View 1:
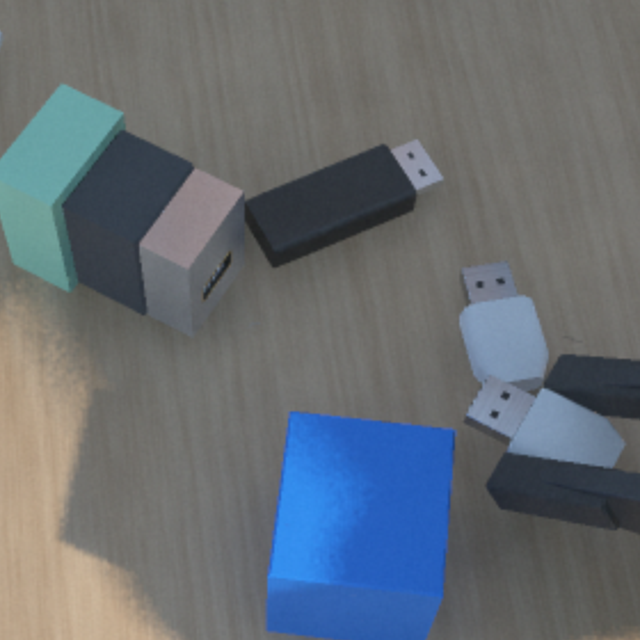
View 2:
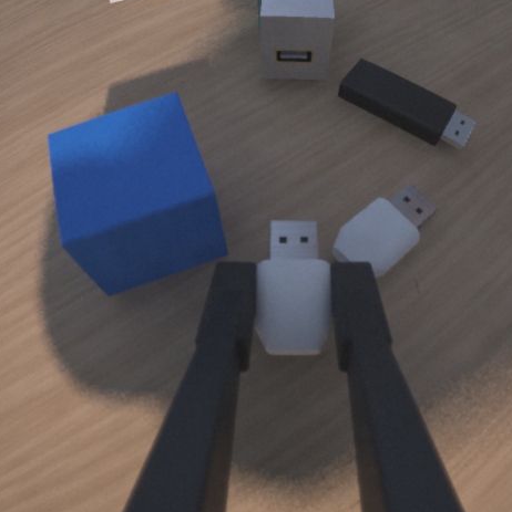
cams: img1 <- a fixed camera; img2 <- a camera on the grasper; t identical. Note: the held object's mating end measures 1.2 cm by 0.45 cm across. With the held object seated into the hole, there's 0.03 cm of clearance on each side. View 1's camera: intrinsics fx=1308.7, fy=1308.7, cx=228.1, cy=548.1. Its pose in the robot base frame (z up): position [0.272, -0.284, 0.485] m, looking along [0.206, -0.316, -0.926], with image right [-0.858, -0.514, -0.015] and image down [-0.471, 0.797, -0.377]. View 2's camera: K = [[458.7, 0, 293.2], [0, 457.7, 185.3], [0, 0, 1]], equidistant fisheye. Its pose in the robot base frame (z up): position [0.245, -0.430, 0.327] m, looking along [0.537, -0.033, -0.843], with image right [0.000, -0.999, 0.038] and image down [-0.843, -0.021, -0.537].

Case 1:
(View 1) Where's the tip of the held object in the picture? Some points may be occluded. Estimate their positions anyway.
(475, 398)
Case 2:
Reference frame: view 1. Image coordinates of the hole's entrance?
(216, 276)
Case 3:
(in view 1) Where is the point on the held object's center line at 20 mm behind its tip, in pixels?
(555, 438)
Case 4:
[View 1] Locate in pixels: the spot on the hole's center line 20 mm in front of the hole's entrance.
(288, 312)
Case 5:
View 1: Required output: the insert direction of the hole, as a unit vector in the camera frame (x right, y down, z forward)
[-0.86, -0.47, 0.21]
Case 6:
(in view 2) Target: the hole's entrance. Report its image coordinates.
(294, 56)
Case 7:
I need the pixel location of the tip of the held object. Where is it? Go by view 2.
(293, 223)
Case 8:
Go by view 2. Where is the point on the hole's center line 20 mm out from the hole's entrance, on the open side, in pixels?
(294, 96)
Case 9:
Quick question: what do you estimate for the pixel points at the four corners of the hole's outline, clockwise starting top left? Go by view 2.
(276, 50), (312, 51), (311, 62), (276, 61)
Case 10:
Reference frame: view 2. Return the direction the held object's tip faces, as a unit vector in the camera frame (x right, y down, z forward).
[0.00, -0.85, 0.53]
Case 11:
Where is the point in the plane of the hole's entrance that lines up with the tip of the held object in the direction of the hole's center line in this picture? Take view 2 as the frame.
(293, 48)
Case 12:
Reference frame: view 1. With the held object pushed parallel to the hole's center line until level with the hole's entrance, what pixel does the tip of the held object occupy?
(215, 268)
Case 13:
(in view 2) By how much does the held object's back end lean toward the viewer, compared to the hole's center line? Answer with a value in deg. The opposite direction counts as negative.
-1
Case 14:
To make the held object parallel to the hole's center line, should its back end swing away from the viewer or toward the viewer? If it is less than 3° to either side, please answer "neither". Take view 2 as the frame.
neither
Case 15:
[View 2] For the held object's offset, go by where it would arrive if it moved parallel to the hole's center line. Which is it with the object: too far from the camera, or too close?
Too close to the camera, 3.7 mm.
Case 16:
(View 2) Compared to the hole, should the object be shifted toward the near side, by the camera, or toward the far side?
Toward the far side, 3.7 mm.
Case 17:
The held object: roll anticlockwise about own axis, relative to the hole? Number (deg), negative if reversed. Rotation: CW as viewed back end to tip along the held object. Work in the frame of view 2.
+2
